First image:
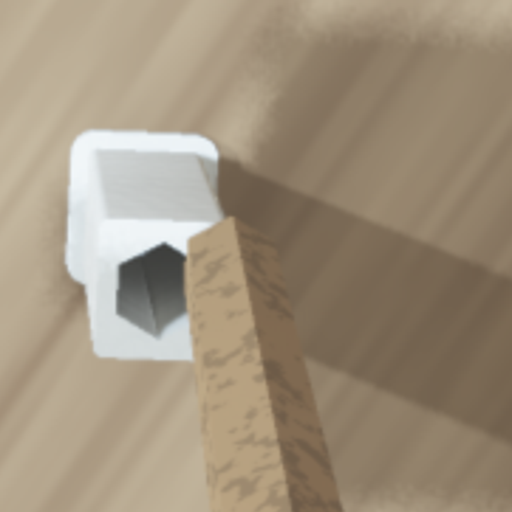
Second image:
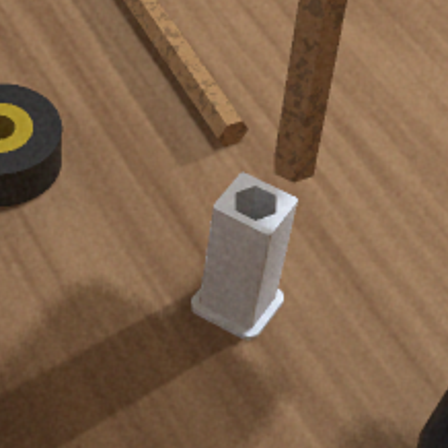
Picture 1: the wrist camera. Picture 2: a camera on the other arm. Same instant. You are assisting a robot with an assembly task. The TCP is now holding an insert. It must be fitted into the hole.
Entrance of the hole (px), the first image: [161, 290]
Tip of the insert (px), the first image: [229, 262]
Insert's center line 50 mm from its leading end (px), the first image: [266, 470]
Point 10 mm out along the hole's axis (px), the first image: [168, 317]
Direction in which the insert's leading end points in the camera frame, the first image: [0.03, -0.24, 0.97]
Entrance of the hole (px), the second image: [255, 203]
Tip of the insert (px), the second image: [293, 167]
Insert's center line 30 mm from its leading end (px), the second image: [313, 52]
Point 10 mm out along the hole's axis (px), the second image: [261, 172]
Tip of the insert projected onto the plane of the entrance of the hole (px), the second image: [279, 232]
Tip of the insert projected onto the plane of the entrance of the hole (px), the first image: [210, 211]
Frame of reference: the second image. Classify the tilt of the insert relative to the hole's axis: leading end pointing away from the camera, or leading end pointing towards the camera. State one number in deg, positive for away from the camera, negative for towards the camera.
-3
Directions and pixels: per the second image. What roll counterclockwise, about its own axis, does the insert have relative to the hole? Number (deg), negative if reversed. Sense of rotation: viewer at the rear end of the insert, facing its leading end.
0
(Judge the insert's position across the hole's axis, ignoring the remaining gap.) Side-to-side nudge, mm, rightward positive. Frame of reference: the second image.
-6.7 mm
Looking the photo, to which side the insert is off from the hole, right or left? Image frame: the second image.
Right
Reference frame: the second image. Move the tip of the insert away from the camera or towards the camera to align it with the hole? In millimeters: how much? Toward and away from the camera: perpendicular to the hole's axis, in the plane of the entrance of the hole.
Away, 7.6 mm
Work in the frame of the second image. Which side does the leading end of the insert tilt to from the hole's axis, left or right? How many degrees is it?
Right, 2°
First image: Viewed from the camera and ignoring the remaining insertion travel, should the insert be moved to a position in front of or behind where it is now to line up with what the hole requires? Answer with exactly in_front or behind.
behind
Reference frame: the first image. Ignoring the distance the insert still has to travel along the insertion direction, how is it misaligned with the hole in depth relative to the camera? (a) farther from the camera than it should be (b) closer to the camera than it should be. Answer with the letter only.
b
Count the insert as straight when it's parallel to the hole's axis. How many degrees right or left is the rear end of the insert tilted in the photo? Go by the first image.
3° left.
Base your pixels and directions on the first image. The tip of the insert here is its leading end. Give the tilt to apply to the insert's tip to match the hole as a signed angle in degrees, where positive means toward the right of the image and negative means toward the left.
-3°
